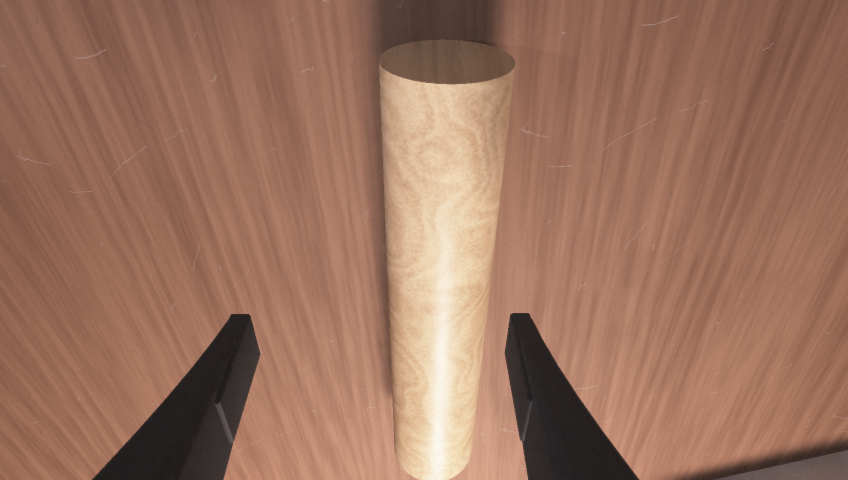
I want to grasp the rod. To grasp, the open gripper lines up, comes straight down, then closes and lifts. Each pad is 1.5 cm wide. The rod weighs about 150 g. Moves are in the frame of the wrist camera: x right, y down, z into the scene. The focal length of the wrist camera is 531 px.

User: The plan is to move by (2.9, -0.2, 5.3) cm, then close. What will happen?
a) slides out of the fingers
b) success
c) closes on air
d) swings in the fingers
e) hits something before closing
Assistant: b

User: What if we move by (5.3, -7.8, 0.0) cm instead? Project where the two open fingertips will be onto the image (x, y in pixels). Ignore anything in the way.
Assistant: (432, 76) and (681, 77)

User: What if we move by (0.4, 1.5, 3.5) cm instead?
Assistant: (297, 357) and (503, 356)

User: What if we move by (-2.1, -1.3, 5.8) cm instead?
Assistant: (250, 277) and (435, 277)

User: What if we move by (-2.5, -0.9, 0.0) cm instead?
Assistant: (174, 303) and (426, 302)

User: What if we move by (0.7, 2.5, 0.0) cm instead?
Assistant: (279, 418) and (529, 417)

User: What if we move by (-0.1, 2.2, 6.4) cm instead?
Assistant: (302, 359) and (481, 358)

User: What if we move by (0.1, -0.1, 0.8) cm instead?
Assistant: (268, 325) and (507, 325)
